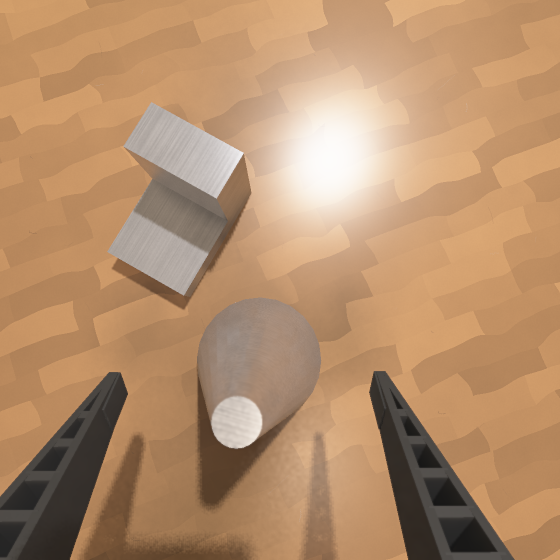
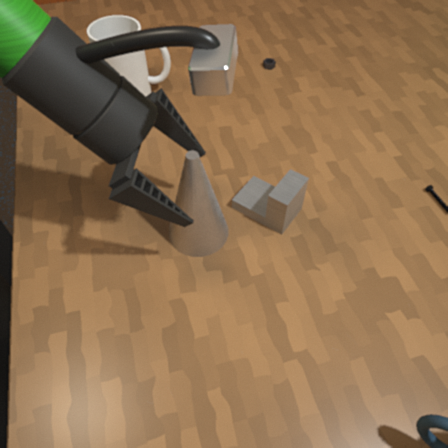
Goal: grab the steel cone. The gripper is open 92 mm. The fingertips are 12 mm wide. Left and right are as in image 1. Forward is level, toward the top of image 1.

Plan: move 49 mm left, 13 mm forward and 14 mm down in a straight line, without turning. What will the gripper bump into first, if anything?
The steel cone
